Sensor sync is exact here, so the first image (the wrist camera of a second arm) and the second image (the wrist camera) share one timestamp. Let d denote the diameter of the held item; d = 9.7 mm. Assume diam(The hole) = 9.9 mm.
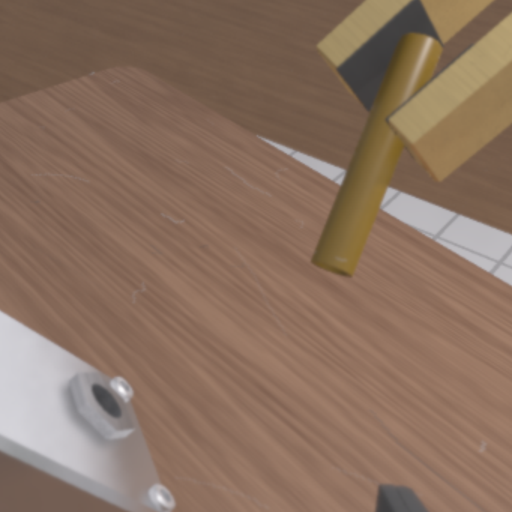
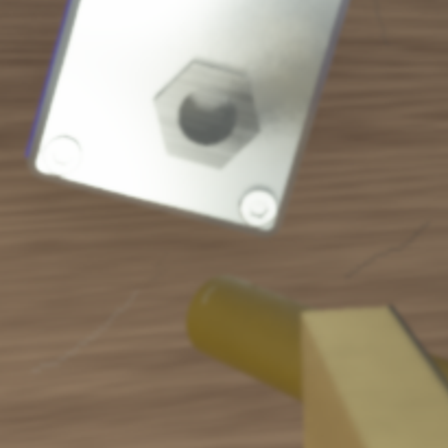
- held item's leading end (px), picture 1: (331, 269)
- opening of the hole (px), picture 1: (106, 400)
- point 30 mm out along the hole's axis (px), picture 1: (204, 318)
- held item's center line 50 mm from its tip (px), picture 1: (413, 61)
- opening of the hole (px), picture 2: (207, 116)
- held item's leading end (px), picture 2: (218, 315)
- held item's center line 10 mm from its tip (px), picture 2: (272, 339)
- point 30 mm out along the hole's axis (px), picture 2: (223, 151)
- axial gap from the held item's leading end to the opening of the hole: 56.4 mm
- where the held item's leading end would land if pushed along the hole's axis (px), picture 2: (189, 202)
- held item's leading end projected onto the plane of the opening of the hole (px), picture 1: (146, 420)
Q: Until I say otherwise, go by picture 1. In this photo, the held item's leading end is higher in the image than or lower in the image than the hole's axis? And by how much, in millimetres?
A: lower, 9.5 mm
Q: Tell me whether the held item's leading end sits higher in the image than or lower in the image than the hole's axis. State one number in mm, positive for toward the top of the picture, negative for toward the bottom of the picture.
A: -9.5
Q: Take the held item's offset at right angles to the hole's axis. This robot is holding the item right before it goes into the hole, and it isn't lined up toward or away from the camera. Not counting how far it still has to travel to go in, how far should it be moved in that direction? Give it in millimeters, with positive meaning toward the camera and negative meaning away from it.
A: +11.5 mm
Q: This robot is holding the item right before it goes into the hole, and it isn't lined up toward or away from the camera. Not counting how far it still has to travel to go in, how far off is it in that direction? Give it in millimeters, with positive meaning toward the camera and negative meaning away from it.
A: -11.5 mm
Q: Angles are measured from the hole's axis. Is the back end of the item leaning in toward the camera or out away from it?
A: away
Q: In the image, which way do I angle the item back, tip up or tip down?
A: Tip up
